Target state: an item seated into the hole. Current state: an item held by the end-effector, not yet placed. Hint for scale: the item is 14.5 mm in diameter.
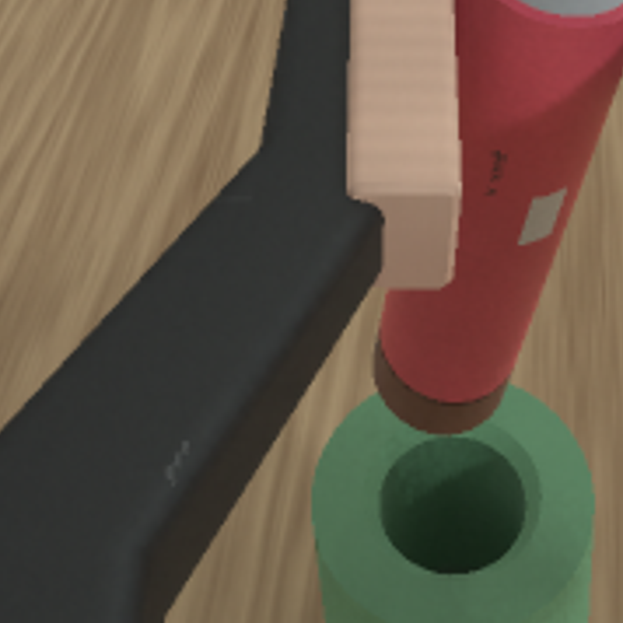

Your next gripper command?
Swing the item's rear end 9 degrees to the left and 11 degrees away from the viewer, pivoting on its bottom. Move the item 0.9 mm to the right and 1.7 mm toward the viewer. Then push it straight in.
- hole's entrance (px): (452, 493)
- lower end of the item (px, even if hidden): (438, 371)
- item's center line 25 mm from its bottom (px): (473, 252)
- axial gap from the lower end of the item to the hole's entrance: 19.6 mm
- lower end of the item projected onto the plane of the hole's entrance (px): (443, 480)
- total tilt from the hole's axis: 14 degrees
